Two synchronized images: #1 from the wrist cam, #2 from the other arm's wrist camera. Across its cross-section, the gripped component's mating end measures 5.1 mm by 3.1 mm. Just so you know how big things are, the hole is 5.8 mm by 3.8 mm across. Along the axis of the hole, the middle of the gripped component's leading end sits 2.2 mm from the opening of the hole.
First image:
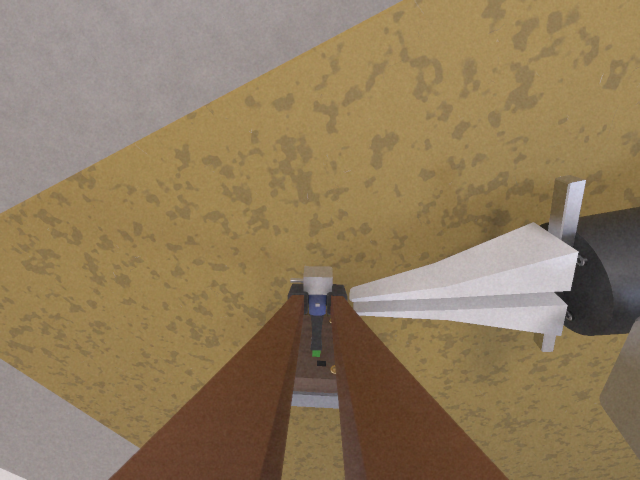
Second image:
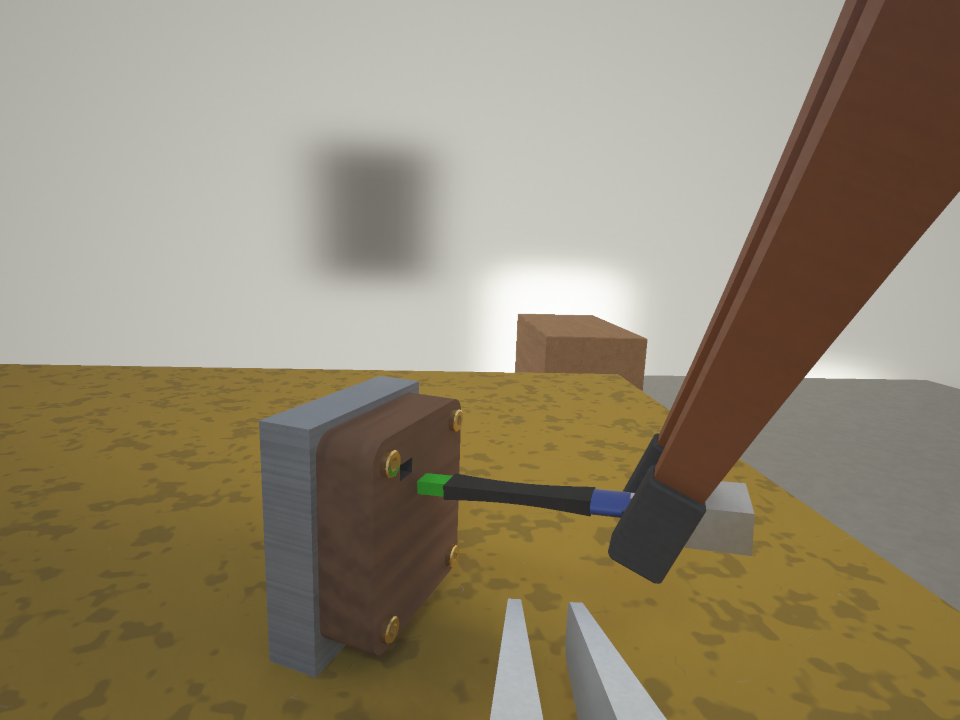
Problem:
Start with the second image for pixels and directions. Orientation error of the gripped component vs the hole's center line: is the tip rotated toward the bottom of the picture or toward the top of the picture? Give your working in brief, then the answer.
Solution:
Tip at (421, 483)
50 mm back along its center line: (642, 506)
If it were straight, that would be at (640, 527)
The difference has a component of 21.3 px toward the top of the picture
At about 5.0 px/mm, that's 21.3 / 5.0 = 4.3 mm
Its rear end leans asin(4.3 / 50) = 5° that way, so its tip points toward the bottom of the picture
=> Down
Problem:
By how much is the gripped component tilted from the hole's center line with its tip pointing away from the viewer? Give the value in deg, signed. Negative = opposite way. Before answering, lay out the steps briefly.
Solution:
If it were straight, the gripped component would be seen about 66° from end-on
It's seen about 66° from end-on
Its rear end leans 66 - 66 = 0°
=> 0
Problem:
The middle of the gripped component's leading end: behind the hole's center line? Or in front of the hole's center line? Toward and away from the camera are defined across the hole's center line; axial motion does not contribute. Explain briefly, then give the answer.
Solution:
The second image: tip at (421, 483), hole at (406, 469)
The first image: tip at (316, 354), hole at (321, 363)
Let g be the gap along the axis, d the offset away from the second image's camera, and s the offset downward in the second image
s ≈ 2.5 mm
In the second image it looks 4.3 mm out along the axis: 0.9 g + 0.44 d = 4.3
In the first image it looks -4.1 mm across the axis (right is positive): -0.94 d + 0.35 s = -4.1
Solving: g = 2.2 mm, d = 5.3 mm
=> Behind
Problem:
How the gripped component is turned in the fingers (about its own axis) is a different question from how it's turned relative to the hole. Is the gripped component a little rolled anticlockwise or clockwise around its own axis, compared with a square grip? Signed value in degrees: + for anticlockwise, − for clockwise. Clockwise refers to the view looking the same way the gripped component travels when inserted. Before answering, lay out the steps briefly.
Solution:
Across its tip, its midline runs from (421, 477) to (422, 489)
Square in the fingers, that would run from (421, 477) to (422, 489)
So it's rolled about 0°
=> 0
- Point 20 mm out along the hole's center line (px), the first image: (323, 342)
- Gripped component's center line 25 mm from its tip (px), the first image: (316, 329)
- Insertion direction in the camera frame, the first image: [-0.07, 0.88, 0.46]
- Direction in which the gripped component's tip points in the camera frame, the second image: [-0.94, -0.02, 0.33]
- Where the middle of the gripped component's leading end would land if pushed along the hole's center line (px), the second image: (413, 481)
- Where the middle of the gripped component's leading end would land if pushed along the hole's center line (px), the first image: (316, 356)
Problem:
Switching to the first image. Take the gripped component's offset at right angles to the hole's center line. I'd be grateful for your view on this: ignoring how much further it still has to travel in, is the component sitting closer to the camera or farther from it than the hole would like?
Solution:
farther
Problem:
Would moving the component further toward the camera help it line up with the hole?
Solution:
Yes
